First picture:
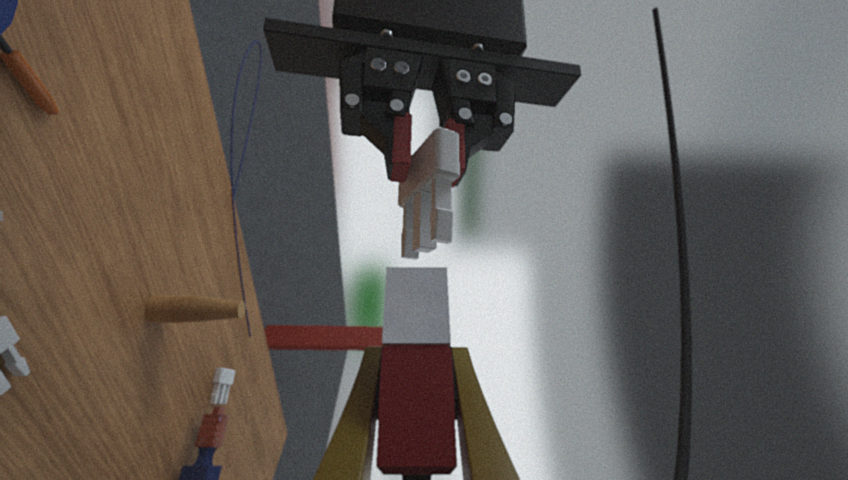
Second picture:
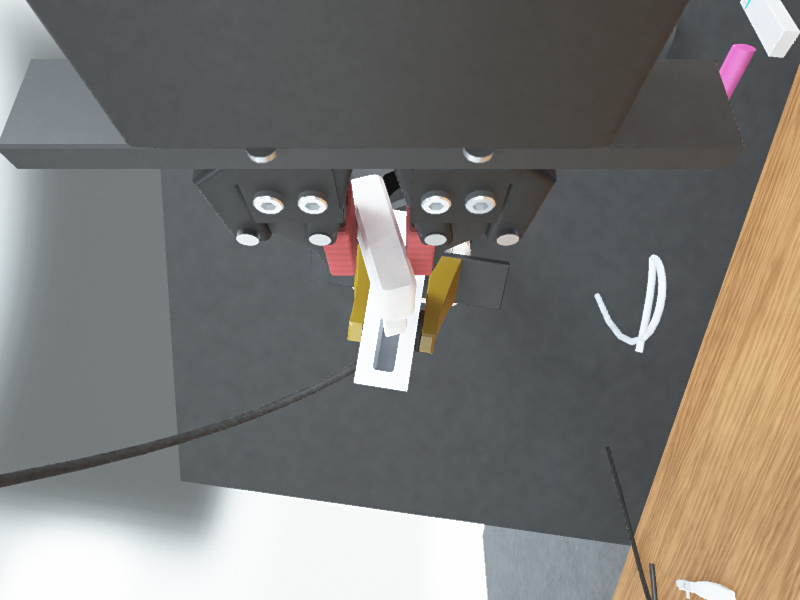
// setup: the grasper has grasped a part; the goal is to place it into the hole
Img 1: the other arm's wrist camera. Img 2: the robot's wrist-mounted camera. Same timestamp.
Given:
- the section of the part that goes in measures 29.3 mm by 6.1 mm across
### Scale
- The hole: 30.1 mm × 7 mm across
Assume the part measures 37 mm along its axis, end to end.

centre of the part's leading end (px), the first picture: (424, 250)
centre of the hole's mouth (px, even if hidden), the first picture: (416, 295)
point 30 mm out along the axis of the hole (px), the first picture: (416, 220)
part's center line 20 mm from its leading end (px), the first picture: (425, 194)
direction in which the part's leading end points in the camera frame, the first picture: [-0.02, 0.95, -0.30]
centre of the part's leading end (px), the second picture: (384, 294)
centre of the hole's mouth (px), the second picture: (390, 324)
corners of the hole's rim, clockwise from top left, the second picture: (387, 277), (408, 280), (393, 372), (372, 369)
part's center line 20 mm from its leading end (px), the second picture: (382, 263)
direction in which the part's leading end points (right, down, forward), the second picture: [0.00, 0.40, 0.91]
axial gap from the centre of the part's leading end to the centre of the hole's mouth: 12.8 mm
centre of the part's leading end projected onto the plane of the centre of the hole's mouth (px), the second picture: (386, 301)
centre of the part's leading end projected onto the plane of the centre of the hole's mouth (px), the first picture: (424, 286)
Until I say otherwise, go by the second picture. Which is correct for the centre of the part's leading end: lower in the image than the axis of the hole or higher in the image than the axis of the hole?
higher
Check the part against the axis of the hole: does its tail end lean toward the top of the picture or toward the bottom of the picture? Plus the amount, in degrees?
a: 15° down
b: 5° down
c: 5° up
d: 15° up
d
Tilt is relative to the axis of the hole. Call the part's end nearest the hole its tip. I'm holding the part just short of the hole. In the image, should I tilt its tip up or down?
Up
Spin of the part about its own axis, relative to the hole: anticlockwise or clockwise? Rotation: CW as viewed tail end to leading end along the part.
anticlockwise
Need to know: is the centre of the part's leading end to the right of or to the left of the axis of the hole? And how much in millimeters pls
1.3 mm left
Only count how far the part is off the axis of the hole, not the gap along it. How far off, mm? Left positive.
1.3 mm
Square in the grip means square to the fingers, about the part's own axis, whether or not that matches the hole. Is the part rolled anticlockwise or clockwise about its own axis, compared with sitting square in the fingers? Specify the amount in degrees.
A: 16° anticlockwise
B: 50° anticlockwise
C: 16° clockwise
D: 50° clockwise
A
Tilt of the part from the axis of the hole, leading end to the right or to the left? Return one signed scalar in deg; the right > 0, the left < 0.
-1
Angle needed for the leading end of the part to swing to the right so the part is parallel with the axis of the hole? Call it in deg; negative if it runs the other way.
1
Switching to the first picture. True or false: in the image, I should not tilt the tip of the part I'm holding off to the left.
True
